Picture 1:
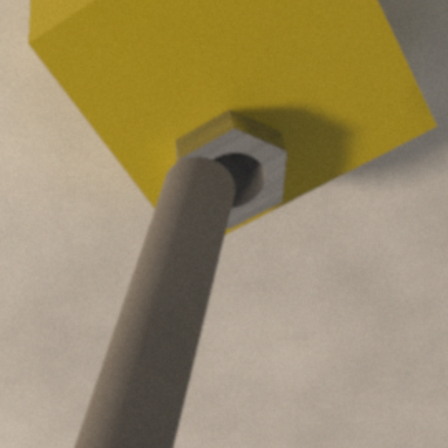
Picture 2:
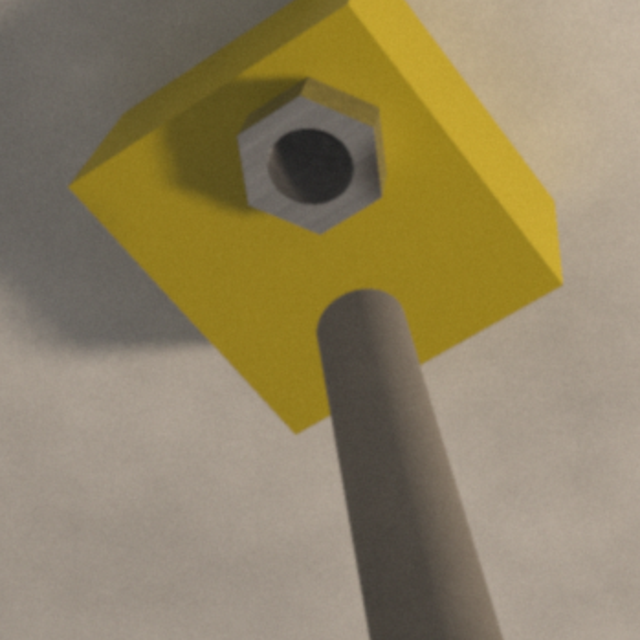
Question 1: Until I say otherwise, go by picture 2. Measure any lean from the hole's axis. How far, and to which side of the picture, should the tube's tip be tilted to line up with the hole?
15° to the right
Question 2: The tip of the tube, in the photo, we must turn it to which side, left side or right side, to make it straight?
right
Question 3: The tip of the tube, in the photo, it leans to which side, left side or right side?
left
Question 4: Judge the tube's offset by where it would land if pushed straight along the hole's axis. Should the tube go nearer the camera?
Yes
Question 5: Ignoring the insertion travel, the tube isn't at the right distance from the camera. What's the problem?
It's too far from the camera.
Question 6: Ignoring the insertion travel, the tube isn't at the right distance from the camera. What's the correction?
Bring it closer to the camera.
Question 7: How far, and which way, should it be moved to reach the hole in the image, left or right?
12.7 mm left
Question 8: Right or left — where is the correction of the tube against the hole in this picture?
Left
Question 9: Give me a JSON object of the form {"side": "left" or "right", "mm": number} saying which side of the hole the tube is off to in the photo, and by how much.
{"side": "right", "mm": 12.7}
